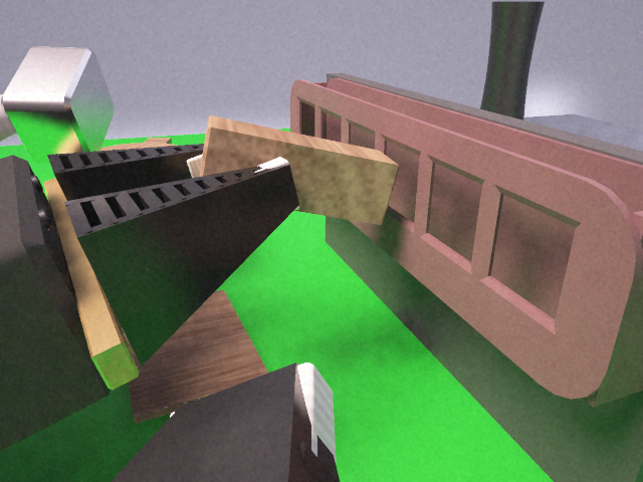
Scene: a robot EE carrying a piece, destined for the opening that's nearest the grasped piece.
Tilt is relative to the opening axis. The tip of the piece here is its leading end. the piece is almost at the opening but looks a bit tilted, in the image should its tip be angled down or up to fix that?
its tip should be angled up.
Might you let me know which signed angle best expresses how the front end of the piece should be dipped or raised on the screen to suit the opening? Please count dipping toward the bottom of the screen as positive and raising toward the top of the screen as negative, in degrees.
-16°
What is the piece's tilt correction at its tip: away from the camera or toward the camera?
The tip needs 5° away from the camera.
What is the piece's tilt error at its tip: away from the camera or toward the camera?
The tip is off by 5° toward the camera.
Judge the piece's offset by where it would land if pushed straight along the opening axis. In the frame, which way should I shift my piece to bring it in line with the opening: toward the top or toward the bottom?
top
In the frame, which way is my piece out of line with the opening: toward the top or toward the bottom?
bottom
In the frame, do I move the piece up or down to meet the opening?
up
